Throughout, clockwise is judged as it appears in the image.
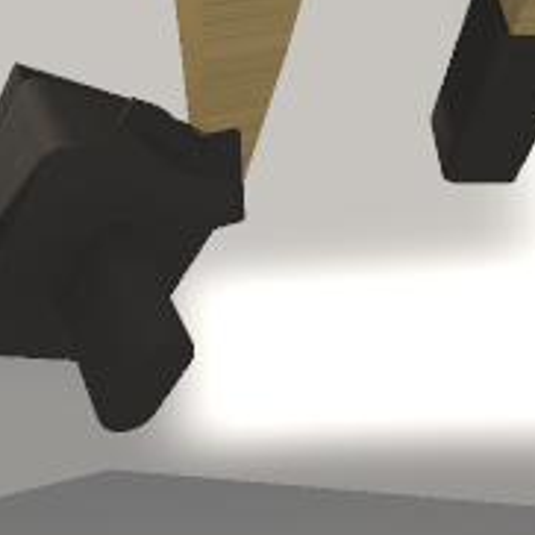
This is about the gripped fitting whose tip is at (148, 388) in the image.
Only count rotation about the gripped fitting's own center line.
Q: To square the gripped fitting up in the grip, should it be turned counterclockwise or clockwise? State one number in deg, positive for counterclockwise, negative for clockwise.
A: 27
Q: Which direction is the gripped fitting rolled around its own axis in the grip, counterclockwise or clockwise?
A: Clockwise
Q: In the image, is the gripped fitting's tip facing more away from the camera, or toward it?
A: Toward
